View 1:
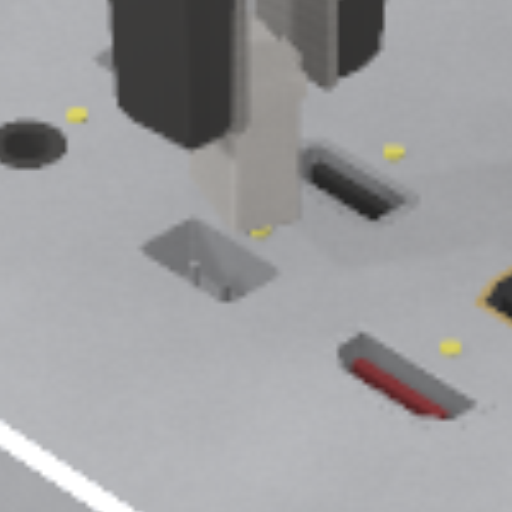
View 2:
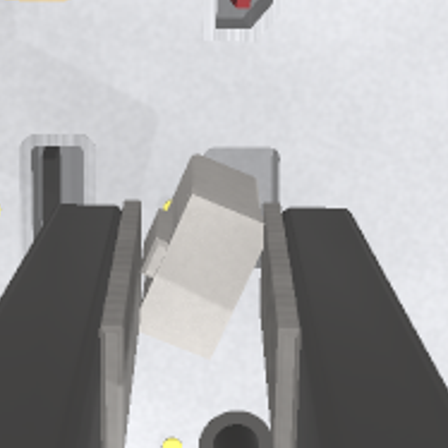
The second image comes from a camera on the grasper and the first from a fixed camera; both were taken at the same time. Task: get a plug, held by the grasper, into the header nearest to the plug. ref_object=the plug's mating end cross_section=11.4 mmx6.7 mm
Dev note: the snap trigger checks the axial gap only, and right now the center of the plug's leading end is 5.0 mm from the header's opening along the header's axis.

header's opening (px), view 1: (209, 260)
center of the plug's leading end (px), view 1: (244, 200)
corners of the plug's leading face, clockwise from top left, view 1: (188, 177), (255, 164), (301, 223), (233, 237)
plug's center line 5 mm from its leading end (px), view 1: (244, 153)
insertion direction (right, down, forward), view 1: [-0.02, 0.72, 0.70]
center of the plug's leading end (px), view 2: (202, 218)
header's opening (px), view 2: (240, 208)
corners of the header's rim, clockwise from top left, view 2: (203, 147), (280, 147), (276, 268), (201, 268)
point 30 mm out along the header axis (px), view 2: (274, 305)
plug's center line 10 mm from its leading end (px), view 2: (201, 255)
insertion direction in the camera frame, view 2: [-0.06, -0.26, 0.96]
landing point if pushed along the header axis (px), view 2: (199, 205)
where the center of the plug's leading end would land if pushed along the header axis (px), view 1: (243, 244)

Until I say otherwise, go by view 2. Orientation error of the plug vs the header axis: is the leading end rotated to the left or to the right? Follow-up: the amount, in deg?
4° right

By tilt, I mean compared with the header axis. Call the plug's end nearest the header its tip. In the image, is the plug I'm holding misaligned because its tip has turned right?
Yes

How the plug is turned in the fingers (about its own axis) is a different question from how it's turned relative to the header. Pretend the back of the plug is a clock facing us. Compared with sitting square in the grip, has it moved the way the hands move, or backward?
It has moved the way the hands move, 23°.

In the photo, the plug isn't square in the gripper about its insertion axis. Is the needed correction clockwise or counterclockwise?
Counterclockwise

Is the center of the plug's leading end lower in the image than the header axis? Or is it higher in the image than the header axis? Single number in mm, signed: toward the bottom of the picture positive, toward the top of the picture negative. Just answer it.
-0.4

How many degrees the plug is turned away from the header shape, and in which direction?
23° clockwise

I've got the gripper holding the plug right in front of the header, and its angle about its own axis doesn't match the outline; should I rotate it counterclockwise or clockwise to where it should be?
Rotate it 23° counterclockwise.

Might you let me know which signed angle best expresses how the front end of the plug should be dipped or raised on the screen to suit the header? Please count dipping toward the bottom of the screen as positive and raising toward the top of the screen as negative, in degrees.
+4°

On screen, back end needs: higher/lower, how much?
Higher, 4°

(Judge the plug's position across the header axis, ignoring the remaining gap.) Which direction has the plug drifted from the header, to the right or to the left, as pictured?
It has drifted to the left.

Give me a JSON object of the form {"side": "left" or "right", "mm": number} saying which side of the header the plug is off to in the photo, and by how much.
{"side": "left", "mm": 4.0}

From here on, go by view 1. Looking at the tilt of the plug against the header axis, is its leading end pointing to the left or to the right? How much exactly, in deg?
0°

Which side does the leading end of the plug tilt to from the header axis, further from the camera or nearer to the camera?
nearer

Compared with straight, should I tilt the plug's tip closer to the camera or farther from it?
Farther from the camera.
